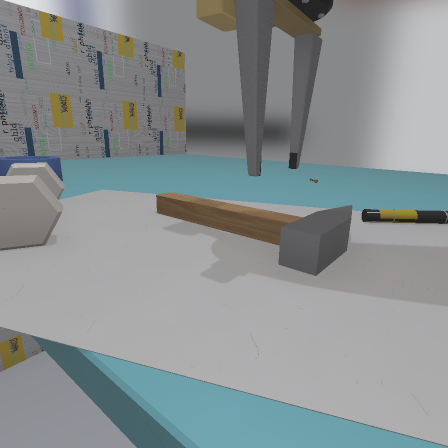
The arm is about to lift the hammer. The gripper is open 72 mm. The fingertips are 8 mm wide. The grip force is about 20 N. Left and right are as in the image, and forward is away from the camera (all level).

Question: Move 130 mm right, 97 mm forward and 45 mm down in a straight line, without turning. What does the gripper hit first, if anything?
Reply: Nothing
